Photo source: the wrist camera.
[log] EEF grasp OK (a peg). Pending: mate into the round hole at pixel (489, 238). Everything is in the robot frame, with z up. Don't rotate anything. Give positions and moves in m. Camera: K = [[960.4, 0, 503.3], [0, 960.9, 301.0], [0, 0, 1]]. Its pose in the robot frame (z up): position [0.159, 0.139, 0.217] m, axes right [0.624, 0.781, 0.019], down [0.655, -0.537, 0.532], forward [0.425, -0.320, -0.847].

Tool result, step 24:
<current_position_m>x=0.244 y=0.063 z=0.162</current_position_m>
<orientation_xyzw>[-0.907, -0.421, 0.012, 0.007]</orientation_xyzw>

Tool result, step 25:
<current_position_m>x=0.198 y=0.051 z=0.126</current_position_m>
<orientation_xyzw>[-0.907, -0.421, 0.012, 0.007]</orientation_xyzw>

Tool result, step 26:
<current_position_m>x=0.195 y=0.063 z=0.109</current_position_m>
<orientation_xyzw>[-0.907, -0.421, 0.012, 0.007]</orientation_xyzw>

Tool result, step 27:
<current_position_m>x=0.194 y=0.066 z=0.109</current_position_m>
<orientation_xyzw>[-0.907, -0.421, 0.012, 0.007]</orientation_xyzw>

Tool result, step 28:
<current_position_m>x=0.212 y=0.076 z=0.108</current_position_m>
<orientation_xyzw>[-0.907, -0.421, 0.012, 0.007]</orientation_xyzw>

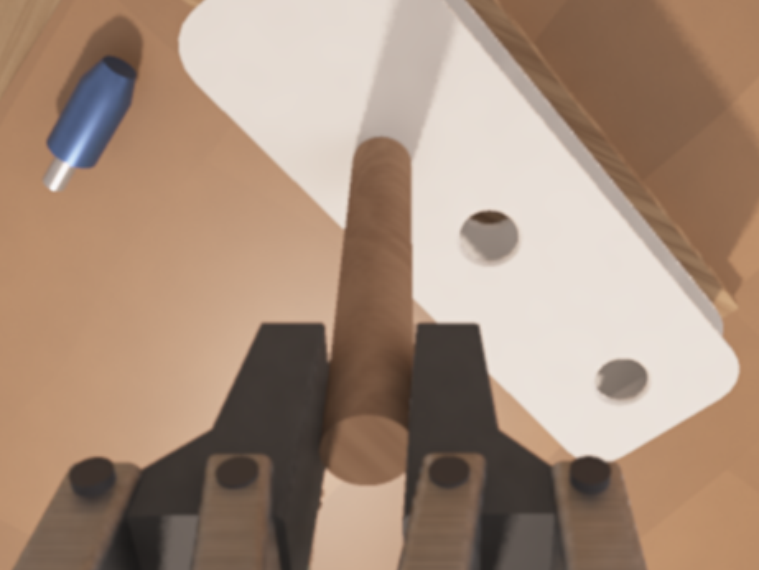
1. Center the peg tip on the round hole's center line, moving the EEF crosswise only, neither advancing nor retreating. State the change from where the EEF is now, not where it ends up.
x=0.027 y=0.006 z=0.000

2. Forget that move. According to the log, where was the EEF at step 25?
x=0.198 y=0.051 z=0.126

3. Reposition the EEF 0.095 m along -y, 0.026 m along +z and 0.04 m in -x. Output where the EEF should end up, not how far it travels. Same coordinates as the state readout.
x=0.172 y=-0.019 z=0.134
